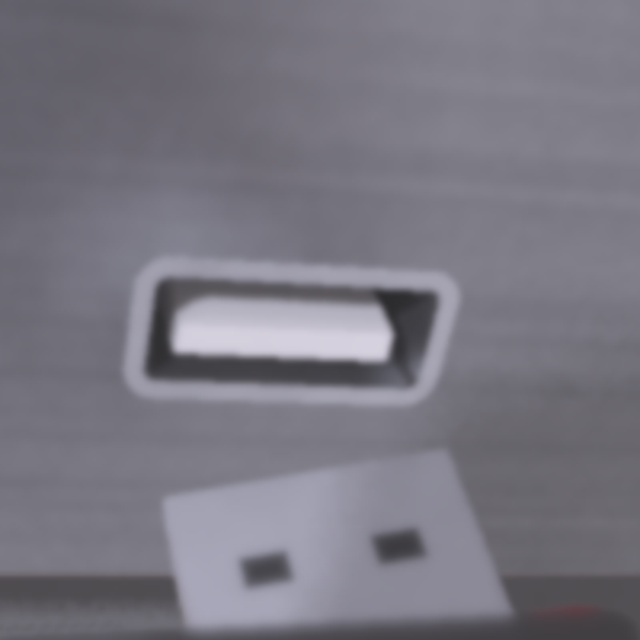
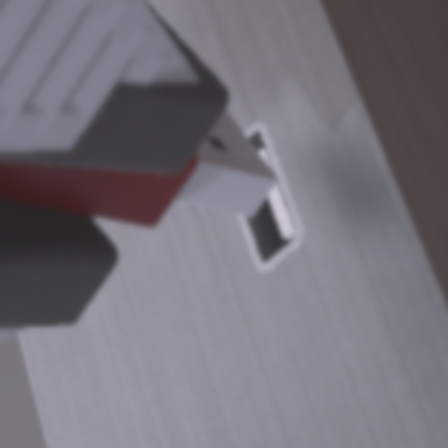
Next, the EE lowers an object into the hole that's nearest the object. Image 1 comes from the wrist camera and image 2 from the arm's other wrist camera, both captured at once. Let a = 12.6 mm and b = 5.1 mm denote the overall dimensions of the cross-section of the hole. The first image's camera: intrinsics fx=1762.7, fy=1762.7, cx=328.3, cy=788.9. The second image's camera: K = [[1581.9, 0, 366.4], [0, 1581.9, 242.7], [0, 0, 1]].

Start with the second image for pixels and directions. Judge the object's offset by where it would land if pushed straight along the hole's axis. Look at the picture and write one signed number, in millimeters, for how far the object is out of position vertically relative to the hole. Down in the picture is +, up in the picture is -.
-2.9 mm
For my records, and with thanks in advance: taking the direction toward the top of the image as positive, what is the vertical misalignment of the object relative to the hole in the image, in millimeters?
+2.9 mm
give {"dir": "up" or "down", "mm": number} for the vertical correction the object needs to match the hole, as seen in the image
{"dir": "down", "mm": 2.9}
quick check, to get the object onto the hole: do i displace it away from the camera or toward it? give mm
away from the camera, 2.9 mm
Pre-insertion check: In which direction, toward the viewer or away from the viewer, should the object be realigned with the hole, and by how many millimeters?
Away from the viewer, 2.9 mm
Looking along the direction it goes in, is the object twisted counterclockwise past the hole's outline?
Yes.
